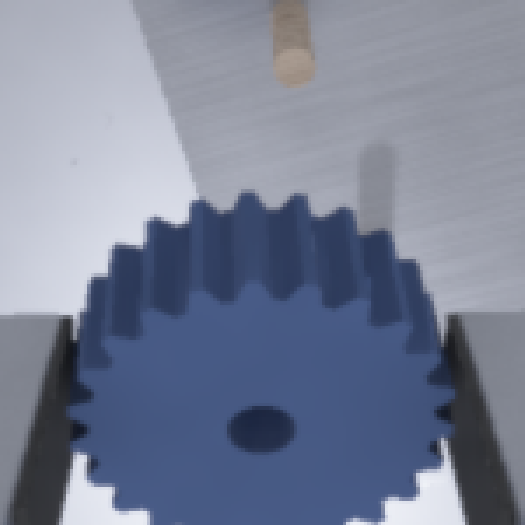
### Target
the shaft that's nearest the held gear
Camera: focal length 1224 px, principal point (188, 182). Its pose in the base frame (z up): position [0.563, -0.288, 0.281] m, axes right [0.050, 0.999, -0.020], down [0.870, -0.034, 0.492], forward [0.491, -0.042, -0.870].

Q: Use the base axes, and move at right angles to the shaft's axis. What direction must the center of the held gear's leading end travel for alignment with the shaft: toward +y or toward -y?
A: +y
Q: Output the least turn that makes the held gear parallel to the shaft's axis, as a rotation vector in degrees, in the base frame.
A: [2, -11, 0]
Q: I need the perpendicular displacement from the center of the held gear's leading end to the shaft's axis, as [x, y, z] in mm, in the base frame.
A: [-9.4, 8.3, -0.6]
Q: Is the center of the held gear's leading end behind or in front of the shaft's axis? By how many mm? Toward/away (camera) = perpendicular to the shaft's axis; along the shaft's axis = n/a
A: behind, 9.2 mm
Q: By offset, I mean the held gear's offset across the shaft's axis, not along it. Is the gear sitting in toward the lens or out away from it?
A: out
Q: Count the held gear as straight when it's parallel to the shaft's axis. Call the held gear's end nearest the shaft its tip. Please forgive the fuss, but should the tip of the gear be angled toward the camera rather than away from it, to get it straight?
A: No
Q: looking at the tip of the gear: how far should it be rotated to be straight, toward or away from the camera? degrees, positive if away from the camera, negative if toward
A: +11°
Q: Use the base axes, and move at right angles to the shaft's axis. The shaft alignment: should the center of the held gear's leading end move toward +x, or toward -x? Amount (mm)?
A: -x, 9.4 mm
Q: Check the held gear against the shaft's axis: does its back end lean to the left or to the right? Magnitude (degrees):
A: right, 1 degree
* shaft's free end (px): (294, 68)
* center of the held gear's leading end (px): (256, 333)
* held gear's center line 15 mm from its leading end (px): (260, 412)
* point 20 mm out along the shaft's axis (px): (298, 104)
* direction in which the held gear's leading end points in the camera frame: [0.01, -0.58, 0.81]
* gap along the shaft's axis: 83.0 mm
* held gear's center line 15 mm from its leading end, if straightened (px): (256, 395)
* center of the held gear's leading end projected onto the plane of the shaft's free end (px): (254, 113)
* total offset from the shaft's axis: 12.5 mm
